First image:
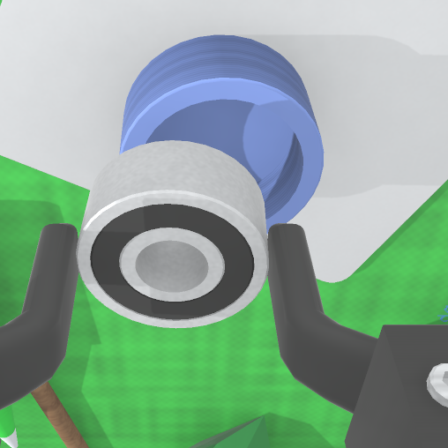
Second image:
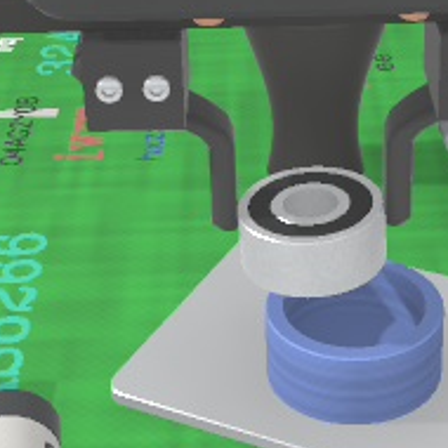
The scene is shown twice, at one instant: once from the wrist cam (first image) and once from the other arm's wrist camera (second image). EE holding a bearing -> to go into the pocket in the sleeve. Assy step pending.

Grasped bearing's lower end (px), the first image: (176, 214)
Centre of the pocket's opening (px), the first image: (220, 171)
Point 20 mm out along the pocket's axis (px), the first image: (228, 252)
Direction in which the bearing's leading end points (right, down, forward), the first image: [0.06, -0.67, 0.74]
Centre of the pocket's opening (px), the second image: (354, 304)
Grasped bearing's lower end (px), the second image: (314, 255)
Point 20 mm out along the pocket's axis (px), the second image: (354, 216)
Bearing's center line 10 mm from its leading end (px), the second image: (310, 210)
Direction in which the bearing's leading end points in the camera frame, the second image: [0.06, 0.88, 0.47]
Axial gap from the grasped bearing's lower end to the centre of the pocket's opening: 11.5 mm
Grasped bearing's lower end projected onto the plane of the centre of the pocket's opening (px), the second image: (314, 305)
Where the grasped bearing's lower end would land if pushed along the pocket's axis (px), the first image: (175, 171)

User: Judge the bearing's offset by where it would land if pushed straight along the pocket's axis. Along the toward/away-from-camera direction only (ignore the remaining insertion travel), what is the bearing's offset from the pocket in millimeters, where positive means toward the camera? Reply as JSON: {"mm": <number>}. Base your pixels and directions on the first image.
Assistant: {"mm": 0.7}

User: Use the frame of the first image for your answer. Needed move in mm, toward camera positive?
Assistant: -0.7 mm

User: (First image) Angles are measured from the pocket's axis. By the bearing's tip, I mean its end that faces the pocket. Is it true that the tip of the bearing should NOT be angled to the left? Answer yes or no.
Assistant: no

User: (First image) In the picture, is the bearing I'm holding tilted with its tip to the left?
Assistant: No
